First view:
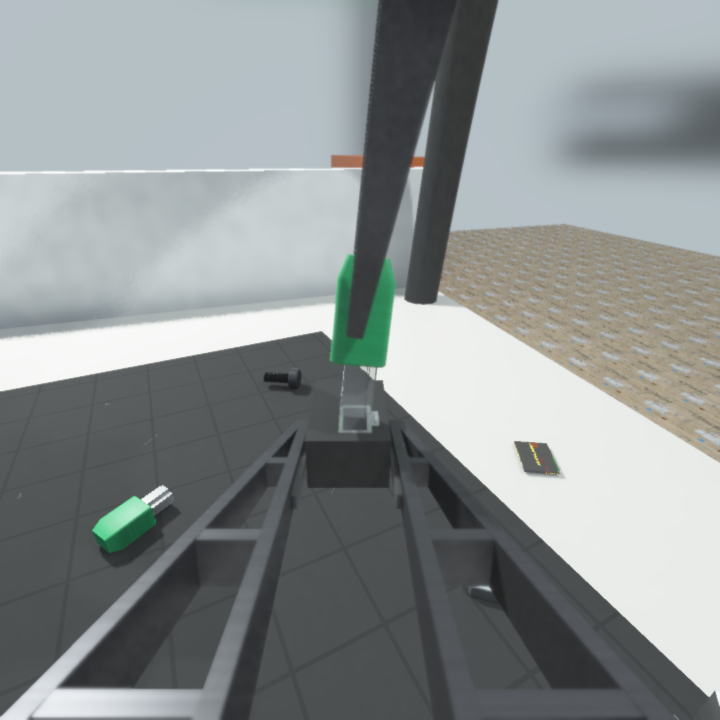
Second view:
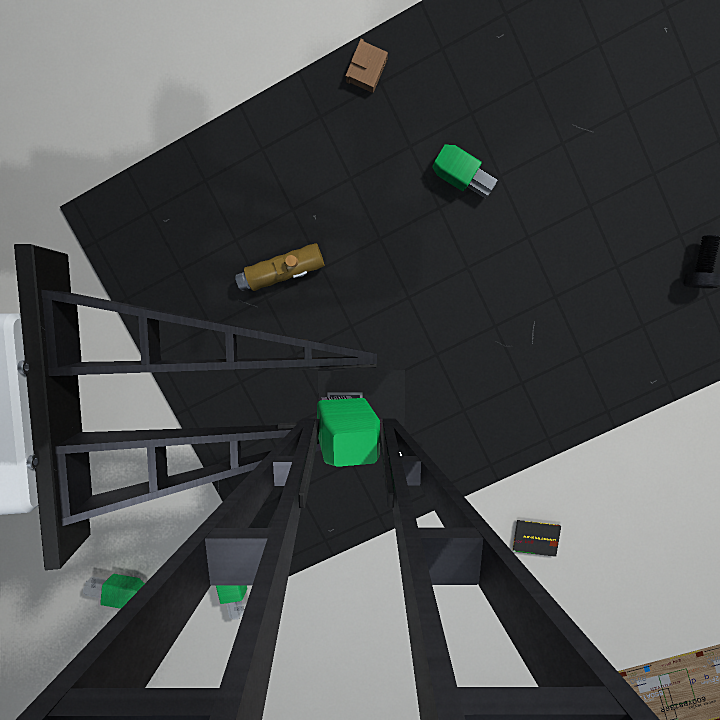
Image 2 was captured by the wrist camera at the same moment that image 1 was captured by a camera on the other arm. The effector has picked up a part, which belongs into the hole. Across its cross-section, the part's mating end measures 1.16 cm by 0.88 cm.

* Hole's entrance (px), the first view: [355, 418]
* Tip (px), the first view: [352, 409]
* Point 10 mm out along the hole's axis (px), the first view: [355, 388]
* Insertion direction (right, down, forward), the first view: [0.00, 0.91, 0.41]
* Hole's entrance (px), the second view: [345, 403]
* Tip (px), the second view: [336, 404]
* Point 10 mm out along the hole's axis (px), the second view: [344, 409]
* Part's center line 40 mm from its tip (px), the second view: [354, 446]
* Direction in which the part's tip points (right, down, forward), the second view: [-0.18, -0.20, 0.96]
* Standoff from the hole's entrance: 5 mm
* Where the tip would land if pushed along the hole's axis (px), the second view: [336, 401]
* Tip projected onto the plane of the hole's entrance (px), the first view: [352, 425]

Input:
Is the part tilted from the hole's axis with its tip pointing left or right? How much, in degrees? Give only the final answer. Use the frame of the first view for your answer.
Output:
Left, 6 degrees

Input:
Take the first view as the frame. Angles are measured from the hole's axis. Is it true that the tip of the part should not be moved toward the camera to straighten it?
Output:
Yes

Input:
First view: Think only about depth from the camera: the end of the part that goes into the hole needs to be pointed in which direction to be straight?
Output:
Away from the camera

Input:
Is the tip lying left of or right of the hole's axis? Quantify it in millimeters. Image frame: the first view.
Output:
Left, 1 mm

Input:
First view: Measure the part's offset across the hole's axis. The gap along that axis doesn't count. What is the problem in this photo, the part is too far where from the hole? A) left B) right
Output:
A

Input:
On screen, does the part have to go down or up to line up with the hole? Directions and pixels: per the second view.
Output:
Down

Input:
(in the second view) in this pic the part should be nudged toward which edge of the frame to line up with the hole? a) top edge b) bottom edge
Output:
b
